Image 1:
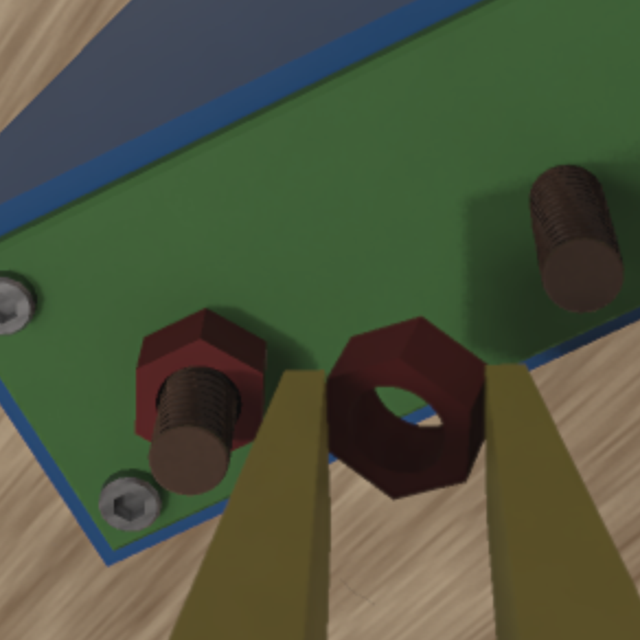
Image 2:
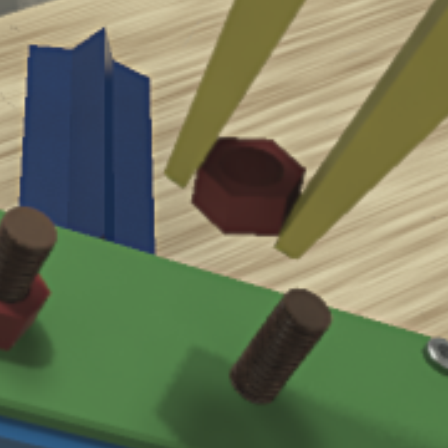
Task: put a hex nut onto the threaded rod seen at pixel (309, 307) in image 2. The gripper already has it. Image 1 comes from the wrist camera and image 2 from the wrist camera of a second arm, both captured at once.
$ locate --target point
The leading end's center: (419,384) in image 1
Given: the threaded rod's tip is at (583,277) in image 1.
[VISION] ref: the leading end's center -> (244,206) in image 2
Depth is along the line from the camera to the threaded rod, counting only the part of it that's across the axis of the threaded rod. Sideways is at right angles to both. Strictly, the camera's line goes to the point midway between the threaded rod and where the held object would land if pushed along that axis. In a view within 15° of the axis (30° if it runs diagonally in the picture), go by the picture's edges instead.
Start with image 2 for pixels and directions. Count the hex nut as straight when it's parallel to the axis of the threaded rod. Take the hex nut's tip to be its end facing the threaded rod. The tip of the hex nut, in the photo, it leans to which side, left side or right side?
right

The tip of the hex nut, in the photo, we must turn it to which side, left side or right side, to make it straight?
left

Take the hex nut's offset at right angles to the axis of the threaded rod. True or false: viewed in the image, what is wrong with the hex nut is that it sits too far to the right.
False
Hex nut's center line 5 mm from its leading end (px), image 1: (402,417)
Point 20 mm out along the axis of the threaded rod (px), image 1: (608,389)
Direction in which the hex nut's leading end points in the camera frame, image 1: [0.29, -0.36, 0.89]
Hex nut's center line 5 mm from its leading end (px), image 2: (249,177)
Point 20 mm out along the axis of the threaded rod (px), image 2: (381,211)
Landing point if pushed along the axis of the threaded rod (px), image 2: (206,261)
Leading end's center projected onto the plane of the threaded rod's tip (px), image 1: (417,321)
